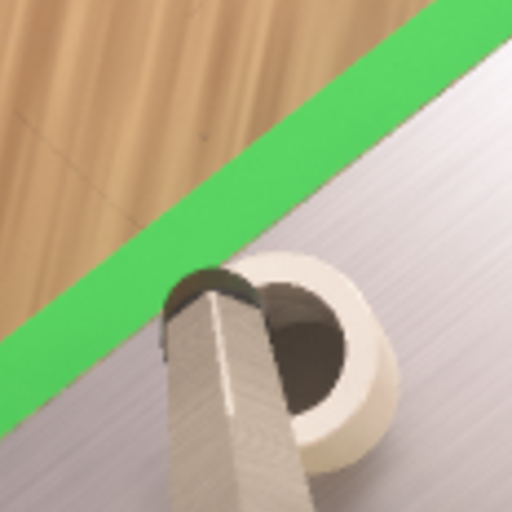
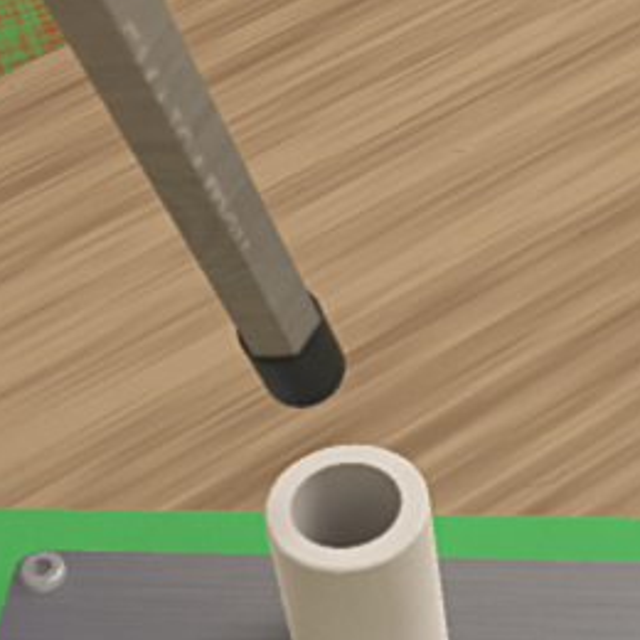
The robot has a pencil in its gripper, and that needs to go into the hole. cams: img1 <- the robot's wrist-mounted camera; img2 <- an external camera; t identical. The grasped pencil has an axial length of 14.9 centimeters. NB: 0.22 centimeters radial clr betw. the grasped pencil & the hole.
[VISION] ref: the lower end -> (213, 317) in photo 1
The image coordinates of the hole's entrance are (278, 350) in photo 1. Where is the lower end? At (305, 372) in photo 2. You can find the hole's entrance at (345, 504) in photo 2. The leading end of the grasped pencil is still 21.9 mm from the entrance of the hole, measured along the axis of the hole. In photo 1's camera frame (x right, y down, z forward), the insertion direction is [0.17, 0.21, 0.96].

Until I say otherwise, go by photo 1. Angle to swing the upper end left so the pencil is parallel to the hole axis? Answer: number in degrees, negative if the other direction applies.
9
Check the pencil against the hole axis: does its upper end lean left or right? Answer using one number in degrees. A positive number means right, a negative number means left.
9
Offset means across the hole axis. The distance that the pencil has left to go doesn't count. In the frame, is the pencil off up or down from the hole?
up
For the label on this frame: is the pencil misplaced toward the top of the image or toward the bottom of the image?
Top
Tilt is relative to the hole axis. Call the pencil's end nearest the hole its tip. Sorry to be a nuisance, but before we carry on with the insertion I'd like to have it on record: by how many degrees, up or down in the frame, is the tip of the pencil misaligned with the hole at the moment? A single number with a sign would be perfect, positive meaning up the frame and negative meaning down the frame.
+17°
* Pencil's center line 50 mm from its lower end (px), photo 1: (228, 422)
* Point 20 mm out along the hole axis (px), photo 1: (254, 325)
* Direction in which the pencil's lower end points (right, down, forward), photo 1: [0.00, -0.09, 1.00]
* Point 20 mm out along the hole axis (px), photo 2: (326, 400)
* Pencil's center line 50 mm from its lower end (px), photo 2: (194, 167)
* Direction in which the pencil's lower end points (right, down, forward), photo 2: [0.17, 0.37, 0.91]
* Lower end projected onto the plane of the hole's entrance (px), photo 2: (327, 487)
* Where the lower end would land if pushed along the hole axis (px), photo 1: (242, 345)
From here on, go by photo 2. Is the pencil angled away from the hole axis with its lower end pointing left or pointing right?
Right
